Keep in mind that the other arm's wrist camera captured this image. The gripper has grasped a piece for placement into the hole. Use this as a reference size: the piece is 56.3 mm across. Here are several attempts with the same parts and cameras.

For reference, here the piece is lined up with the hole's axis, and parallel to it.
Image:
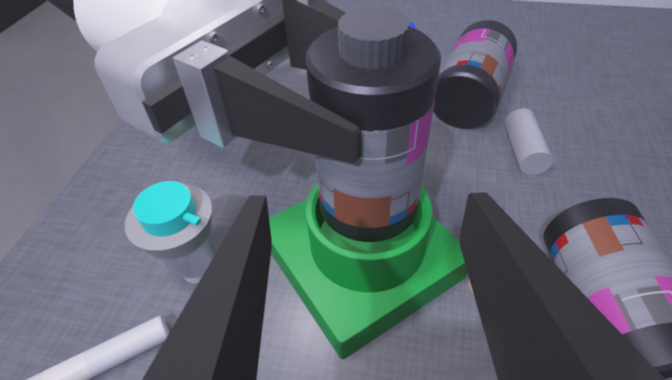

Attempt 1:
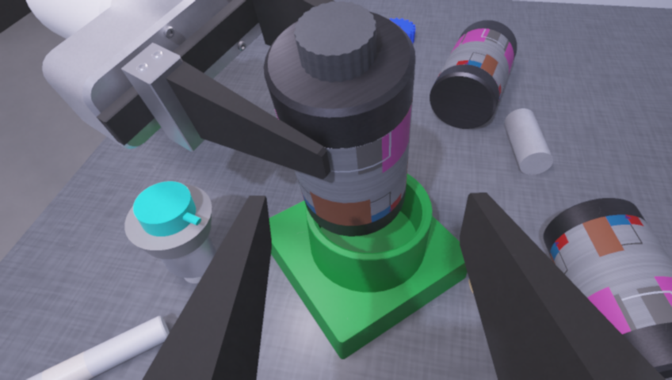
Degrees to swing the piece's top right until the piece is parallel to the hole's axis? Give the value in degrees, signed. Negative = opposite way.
+3

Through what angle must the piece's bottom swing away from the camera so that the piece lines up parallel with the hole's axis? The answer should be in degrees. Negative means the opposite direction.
-11

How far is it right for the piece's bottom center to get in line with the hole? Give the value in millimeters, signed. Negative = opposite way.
+8.0

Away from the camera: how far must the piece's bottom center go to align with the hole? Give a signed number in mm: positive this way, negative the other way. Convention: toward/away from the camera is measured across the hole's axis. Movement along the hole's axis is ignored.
+1.7

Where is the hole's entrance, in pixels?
[368, 206]

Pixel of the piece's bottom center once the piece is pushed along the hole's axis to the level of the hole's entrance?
[354, 208]

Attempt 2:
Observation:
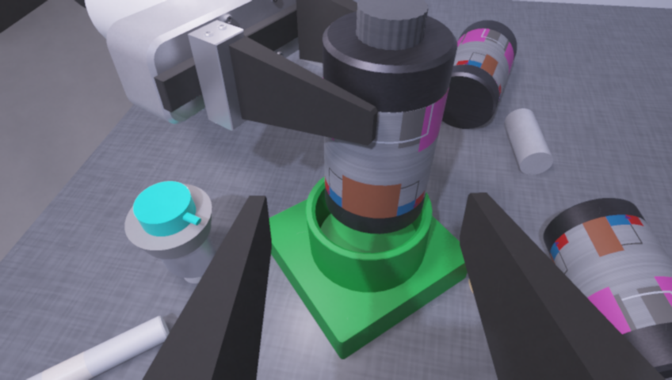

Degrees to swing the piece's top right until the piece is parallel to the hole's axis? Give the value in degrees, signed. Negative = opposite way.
-2

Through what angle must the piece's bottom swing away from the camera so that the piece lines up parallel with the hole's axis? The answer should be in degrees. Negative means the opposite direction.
+3

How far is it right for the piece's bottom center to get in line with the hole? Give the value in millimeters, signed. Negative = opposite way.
-3.0

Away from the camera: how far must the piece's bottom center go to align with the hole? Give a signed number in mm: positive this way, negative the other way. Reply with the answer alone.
-1.5

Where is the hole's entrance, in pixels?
[368, 206]

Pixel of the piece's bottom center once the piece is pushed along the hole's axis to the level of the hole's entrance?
[373, 204]

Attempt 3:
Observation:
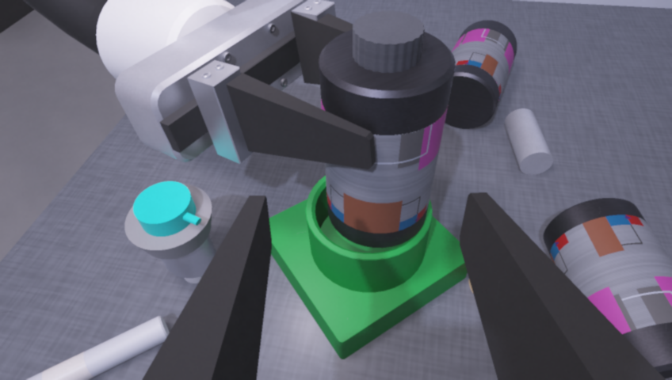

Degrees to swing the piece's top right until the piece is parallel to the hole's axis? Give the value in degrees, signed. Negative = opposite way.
-1

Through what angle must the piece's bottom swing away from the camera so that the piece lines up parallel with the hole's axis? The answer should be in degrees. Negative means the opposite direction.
+1

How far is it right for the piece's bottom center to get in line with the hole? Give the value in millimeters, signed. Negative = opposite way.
-4.9

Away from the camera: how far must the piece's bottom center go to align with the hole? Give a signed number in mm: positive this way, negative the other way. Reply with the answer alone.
+3.2

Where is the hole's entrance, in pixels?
[368, 206]

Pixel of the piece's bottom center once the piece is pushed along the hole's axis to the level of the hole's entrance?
[376, 210]

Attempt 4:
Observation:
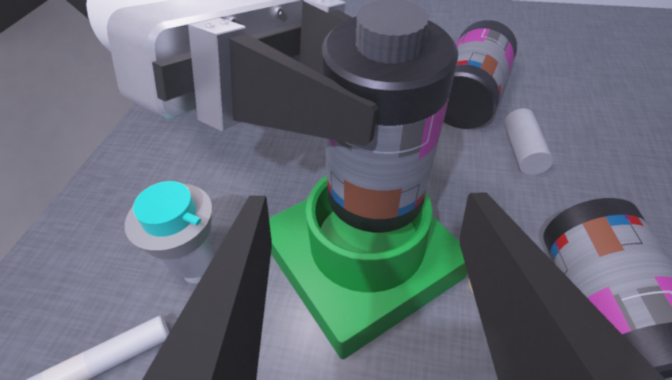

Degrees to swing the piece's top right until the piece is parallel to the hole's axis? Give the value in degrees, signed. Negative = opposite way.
-2

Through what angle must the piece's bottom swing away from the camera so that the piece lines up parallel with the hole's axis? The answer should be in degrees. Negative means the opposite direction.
-2

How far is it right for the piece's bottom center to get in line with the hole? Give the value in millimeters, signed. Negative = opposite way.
-3.9

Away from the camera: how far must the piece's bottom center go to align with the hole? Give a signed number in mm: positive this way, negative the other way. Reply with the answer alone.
-5.9

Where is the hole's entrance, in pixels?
[368, 206]

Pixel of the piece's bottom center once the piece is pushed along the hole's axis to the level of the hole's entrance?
[375, 199]

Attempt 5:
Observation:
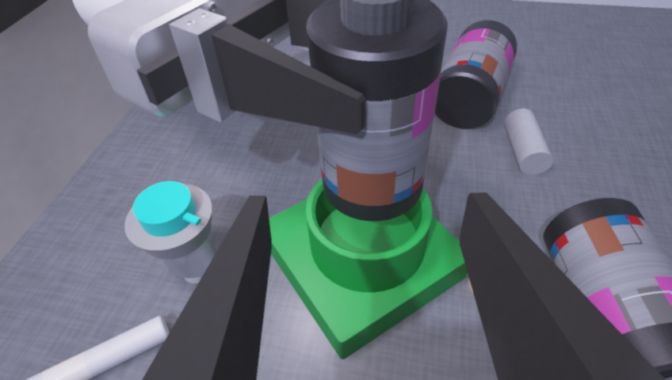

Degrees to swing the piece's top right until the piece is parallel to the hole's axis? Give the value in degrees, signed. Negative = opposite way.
0

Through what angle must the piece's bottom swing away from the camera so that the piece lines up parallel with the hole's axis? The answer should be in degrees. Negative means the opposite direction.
-1

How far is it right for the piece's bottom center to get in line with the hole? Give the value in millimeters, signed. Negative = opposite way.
-1.9

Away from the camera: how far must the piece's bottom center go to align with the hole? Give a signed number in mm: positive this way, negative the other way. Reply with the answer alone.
-4.8

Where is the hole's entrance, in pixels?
[368, 206]

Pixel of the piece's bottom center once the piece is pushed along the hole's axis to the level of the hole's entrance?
[371, 200]

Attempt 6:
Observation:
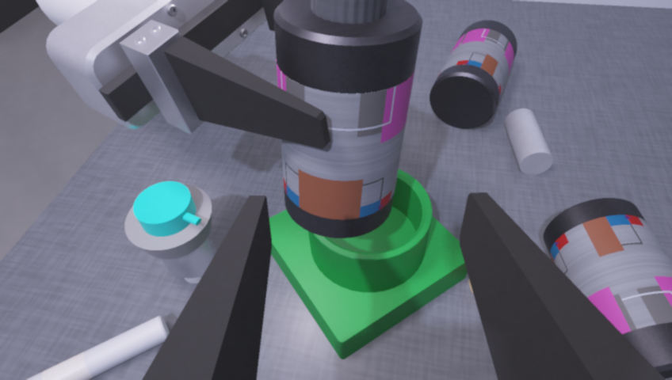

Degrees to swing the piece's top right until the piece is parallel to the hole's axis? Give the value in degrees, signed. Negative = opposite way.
-4

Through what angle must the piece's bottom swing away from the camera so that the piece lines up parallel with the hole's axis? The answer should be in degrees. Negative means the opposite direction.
+6

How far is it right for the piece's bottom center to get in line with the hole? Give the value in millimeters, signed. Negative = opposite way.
+16.6

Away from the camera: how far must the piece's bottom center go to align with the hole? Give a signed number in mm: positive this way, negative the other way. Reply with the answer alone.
+14.5

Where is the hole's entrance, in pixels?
[368, 206]

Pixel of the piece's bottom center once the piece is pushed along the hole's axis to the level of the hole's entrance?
[339, 226]

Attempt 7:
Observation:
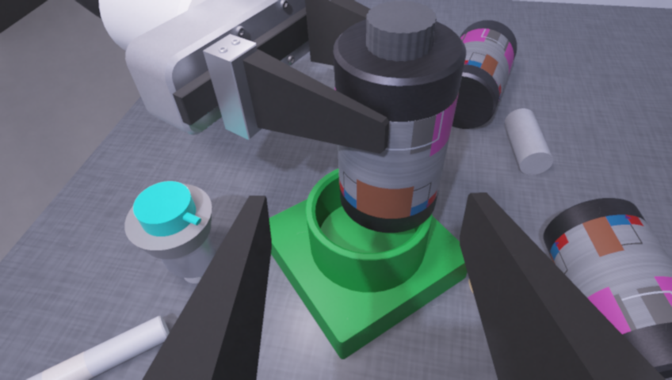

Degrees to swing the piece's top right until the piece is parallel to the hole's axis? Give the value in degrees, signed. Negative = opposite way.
0

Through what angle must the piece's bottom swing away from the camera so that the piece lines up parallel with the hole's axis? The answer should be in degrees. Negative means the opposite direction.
0

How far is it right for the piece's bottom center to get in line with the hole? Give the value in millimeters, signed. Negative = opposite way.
-10.9

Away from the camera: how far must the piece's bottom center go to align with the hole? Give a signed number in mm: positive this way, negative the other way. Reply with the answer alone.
-7.6

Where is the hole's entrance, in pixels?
[368, 206]

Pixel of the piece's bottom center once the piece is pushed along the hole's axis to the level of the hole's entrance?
[387, 197]
